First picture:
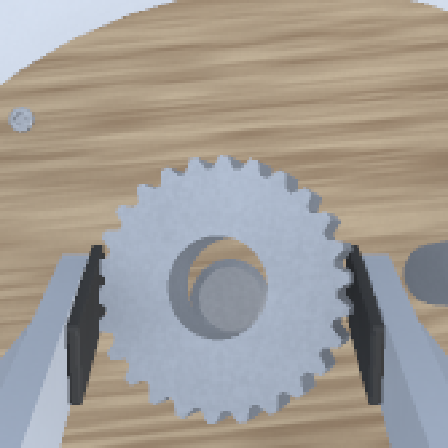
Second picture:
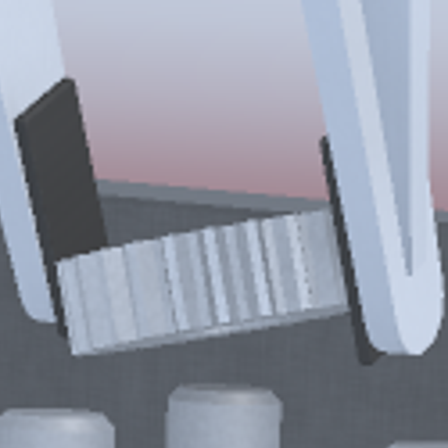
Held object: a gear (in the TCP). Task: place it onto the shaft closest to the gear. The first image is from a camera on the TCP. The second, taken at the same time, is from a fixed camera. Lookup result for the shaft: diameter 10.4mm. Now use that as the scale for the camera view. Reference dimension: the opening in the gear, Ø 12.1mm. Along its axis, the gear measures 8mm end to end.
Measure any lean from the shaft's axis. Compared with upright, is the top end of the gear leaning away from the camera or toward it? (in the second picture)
away
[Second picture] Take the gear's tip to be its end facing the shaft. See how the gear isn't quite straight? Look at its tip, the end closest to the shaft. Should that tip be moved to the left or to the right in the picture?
Left
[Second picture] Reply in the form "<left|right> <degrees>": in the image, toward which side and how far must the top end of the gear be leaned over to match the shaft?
right 12.5
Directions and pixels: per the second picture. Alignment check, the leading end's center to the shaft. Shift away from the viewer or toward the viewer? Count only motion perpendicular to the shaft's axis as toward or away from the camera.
Toward
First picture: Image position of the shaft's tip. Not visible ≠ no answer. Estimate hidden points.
(230,298)
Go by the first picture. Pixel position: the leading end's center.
(233,286)
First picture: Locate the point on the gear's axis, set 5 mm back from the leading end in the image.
(224,286)
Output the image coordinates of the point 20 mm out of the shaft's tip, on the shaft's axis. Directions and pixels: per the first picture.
(231,301)
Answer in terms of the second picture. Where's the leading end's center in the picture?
(240,326)
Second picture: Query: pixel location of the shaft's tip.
(225,388)
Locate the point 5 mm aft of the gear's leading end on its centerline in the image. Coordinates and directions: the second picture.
(231,272)
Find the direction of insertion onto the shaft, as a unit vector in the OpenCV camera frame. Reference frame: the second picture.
[-0.05, 0.99, 0.15]
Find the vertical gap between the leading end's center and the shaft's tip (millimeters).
5.6 mm
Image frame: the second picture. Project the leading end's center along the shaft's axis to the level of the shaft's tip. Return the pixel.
(237,387)
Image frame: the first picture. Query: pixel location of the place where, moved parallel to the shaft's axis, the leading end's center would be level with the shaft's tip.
(233,286)
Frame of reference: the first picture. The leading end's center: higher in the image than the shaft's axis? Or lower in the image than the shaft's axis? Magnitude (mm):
Higher, 1.6 mm
